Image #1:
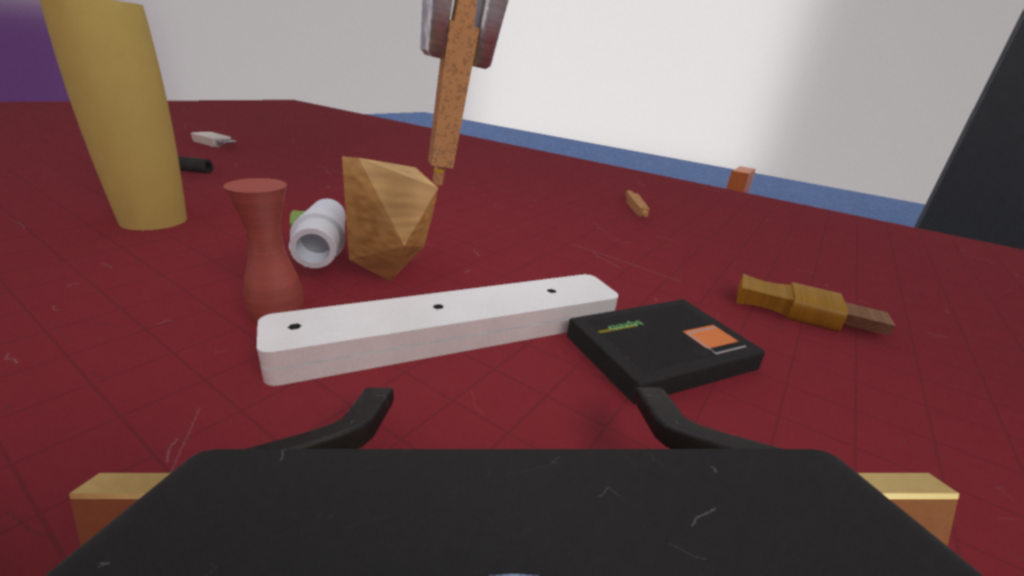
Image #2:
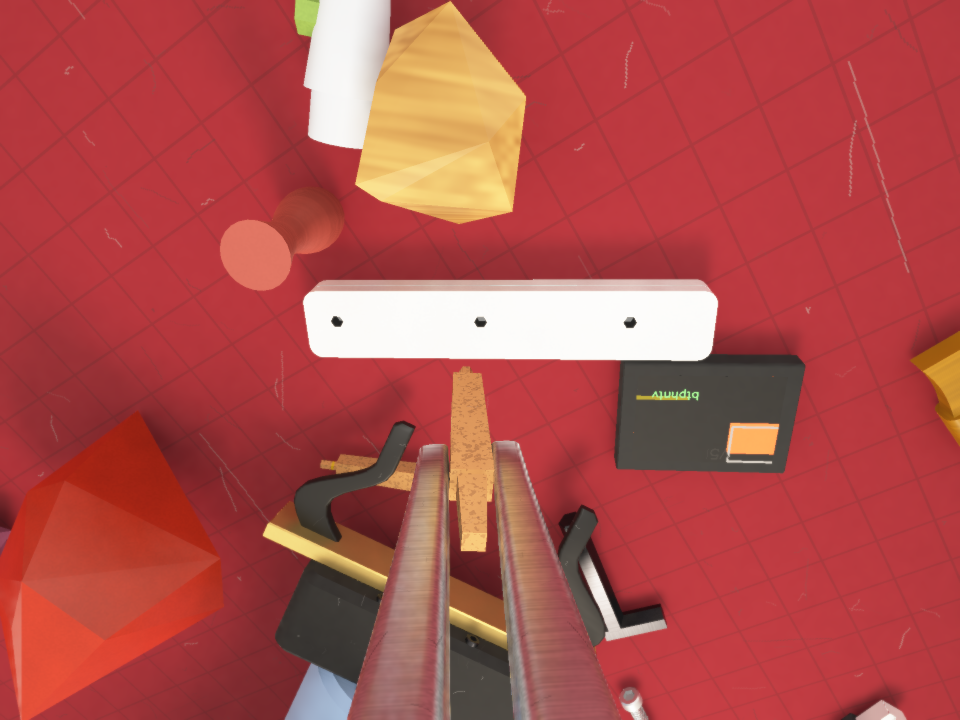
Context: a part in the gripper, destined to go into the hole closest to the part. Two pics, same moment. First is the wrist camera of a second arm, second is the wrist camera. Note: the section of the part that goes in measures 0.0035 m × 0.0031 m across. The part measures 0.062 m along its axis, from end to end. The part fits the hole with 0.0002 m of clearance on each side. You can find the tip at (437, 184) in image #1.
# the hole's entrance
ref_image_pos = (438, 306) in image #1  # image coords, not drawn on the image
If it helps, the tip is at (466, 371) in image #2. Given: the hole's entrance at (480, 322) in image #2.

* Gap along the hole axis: 44 mm
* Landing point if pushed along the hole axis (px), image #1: (435, 302)
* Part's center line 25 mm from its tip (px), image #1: (449, 103)
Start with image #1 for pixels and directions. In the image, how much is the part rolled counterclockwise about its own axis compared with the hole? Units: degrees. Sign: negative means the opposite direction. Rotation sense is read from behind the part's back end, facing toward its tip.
-6.0
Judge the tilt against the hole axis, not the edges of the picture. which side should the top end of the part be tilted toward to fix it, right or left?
left
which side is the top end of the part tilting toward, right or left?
right
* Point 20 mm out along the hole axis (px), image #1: (439, 255)
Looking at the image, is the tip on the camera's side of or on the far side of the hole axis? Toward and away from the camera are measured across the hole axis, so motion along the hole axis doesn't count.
Far side
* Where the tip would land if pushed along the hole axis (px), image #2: (480, 312)
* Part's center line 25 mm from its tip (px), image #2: (468, 424)
